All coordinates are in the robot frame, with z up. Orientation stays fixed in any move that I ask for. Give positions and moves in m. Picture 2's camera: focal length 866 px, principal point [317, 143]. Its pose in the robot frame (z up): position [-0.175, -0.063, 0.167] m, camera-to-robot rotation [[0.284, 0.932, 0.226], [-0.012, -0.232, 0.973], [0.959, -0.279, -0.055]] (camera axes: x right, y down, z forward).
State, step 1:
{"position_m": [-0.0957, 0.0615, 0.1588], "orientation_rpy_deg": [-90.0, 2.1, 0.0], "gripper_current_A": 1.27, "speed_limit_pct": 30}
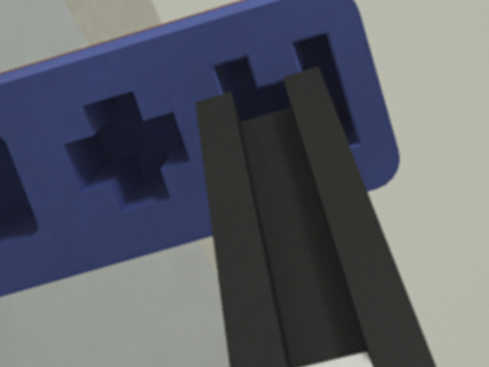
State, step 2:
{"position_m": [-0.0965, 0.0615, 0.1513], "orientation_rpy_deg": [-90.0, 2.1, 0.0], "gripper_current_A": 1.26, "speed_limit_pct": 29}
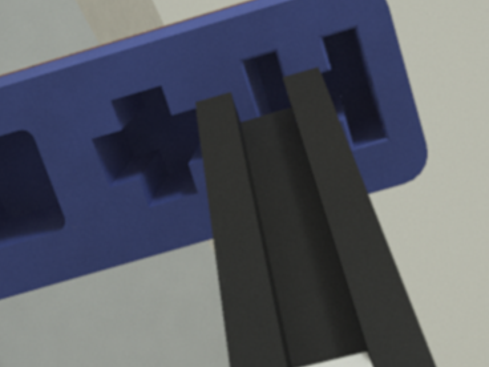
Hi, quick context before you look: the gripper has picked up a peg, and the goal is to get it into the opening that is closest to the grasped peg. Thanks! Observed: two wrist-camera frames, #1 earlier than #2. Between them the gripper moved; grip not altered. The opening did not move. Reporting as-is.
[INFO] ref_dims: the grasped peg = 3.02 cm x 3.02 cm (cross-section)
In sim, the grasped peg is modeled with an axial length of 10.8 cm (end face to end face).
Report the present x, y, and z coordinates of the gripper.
[-0.0965, 0.0615, 0.1513]
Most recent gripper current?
1.26 A
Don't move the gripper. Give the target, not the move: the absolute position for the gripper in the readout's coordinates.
[-0.0965, 0.0615, 0.1513]
